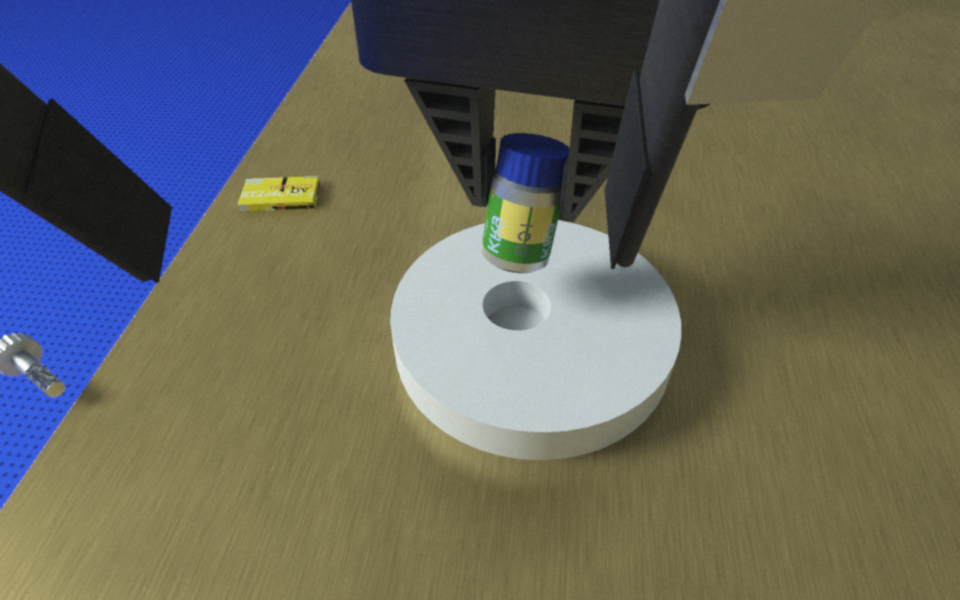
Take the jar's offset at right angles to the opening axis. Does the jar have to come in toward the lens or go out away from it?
in

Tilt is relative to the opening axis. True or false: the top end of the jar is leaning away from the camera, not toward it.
True

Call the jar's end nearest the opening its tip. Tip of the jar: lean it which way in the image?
Right

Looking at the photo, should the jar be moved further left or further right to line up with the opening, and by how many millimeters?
Further right, 2 mm

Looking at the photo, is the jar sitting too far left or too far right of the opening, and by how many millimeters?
Too far left, 2 mm
